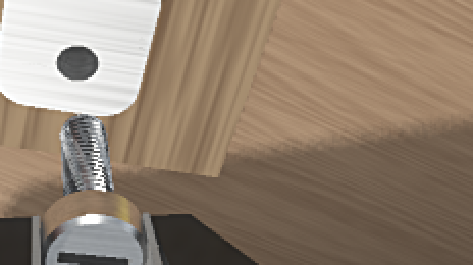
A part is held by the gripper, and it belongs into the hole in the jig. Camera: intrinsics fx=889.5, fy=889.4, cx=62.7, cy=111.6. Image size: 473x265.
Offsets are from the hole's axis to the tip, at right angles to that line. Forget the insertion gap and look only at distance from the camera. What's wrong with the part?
Too close to the camera.

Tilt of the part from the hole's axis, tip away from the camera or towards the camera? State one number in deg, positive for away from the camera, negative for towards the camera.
5
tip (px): (83, 132)
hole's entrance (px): (77, 63)
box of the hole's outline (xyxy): [56, 45, 98, 80]
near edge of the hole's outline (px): (78, 45)
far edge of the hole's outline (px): (76, 80)
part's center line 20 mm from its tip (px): (89, 205)
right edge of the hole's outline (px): (98, 64)
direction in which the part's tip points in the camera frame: [-0.03, -0.54, 0.84]
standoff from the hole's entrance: 23.4 mm
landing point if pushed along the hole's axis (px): (86, 56)
